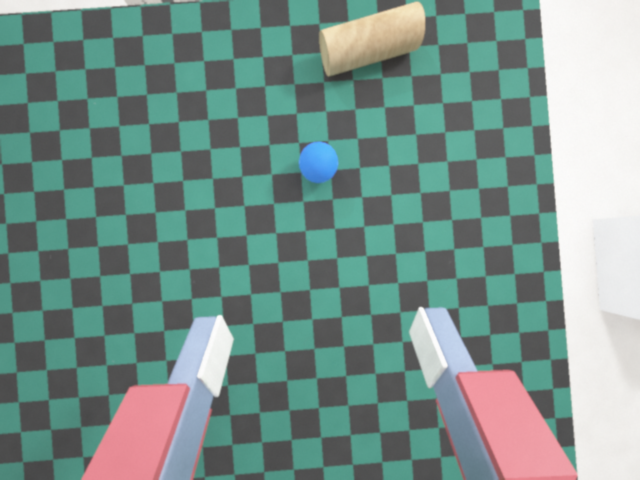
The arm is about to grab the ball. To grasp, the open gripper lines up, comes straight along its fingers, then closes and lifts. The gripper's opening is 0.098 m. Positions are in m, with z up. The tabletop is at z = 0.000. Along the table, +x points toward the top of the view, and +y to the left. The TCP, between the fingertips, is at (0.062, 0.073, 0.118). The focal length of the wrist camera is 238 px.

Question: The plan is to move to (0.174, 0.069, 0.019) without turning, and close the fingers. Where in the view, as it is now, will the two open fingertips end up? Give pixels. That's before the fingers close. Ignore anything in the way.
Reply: (272, 170) and (376, 166)

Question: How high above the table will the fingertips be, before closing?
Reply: 0.019 m

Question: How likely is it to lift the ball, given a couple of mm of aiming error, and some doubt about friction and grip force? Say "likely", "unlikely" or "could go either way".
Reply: likely

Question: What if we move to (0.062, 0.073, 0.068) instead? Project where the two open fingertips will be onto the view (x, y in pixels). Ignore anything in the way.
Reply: (253, 302) and (386, 297)

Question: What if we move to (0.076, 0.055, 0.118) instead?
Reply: (263, 301) and (448, 294)
